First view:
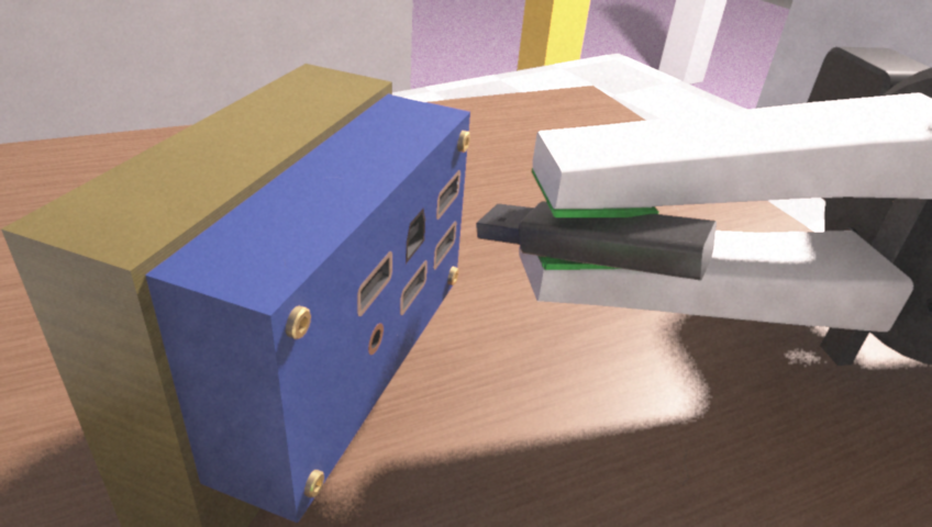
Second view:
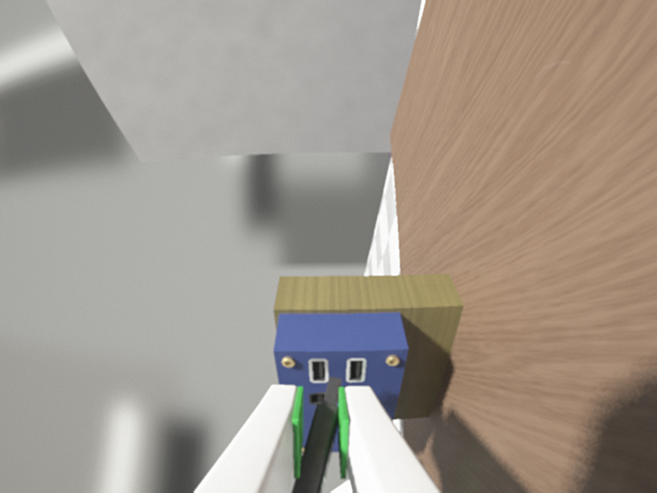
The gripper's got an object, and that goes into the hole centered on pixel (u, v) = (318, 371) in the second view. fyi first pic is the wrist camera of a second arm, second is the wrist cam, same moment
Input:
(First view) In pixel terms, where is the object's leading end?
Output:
[487, 220]

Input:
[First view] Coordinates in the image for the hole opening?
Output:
[448, 194]

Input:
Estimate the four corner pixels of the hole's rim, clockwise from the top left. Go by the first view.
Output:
[458, 174], [457, 192], [438, 215], [439, 196]

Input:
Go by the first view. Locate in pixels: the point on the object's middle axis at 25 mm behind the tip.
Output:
[582, 233]

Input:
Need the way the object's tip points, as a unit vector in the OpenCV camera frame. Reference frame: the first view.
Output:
[-0.87, -0.15, 0.47]

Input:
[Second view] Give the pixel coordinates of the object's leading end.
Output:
[335, 385]

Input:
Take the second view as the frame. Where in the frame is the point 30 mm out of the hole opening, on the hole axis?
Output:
[317, 435]

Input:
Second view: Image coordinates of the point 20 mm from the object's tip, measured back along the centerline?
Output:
[323, 432]

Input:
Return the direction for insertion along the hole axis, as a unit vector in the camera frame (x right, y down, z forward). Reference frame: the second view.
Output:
[0.00, -0.50, 0.86]

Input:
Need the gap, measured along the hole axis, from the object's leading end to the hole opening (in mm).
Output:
9.6

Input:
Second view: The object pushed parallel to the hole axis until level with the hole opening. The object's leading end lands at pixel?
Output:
[335, 366]

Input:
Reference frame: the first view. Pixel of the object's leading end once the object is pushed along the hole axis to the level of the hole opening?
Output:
[451, 211]

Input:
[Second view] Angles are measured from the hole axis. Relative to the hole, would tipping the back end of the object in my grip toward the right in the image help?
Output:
Yes

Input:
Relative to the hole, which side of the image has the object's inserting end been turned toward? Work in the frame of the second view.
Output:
Right

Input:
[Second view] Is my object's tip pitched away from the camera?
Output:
No.

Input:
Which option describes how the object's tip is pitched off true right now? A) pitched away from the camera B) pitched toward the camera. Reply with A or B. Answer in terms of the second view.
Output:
B

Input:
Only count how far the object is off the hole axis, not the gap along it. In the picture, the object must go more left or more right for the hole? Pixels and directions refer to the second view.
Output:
More left

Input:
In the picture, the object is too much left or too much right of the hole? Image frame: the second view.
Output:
Too much right

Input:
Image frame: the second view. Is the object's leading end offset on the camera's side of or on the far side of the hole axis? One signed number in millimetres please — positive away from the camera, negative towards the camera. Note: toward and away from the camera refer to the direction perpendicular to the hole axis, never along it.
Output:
-3.2

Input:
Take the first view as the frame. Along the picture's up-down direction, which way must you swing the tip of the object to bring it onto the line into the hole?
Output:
Upward

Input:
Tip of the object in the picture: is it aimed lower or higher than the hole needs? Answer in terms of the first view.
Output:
lower
